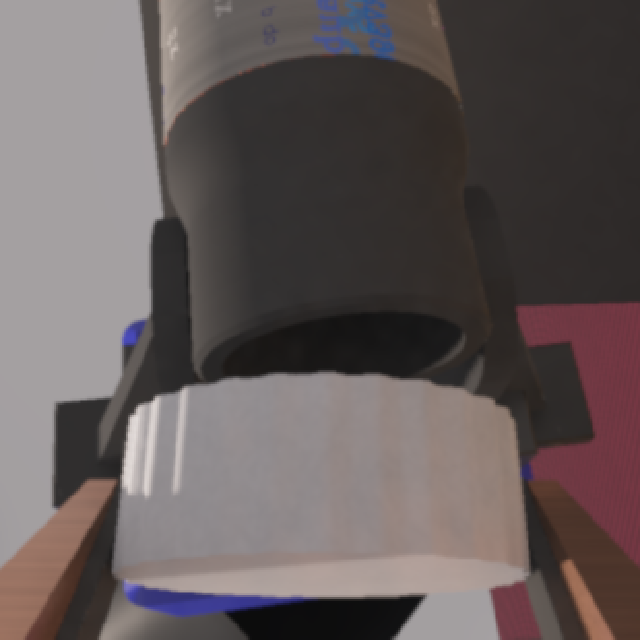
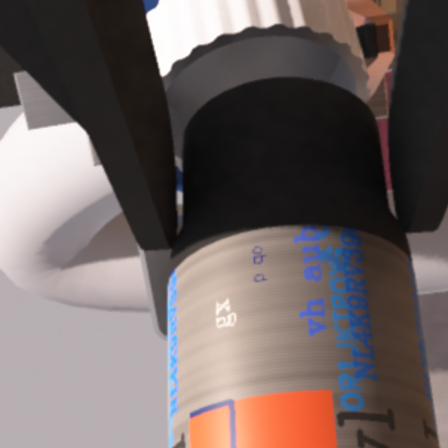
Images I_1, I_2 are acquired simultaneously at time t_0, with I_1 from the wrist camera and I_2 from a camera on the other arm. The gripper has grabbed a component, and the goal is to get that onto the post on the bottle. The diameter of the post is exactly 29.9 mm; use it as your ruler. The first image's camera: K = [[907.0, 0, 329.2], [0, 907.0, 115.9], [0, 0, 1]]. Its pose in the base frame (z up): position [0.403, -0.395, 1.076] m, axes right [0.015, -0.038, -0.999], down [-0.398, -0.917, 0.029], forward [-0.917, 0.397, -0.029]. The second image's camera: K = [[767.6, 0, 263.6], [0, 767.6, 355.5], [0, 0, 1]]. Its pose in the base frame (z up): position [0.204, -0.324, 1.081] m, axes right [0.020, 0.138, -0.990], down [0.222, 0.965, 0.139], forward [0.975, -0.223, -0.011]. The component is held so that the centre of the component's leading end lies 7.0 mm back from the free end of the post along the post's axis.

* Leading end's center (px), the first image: (322, 429)
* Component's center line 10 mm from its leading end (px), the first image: (321, 545)
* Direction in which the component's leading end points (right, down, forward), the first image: [0.00, -0.84, 0.54]

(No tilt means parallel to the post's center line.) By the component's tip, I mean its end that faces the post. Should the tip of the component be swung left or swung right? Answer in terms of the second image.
It should be swung left.

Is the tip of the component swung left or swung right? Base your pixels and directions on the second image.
It's swung right.
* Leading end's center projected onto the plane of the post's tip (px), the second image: (260, 150)

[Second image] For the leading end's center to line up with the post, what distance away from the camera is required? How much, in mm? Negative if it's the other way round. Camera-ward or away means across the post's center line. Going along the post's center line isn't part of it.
-1

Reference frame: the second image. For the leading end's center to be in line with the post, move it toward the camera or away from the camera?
Toward
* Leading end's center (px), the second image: (258, 113)
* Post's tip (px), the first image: (344, 357)
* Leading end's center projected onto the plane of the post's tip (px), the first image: (314, 357)
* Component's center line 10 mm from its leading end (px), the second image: (248, 64)
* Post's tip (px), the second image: (280, 143)
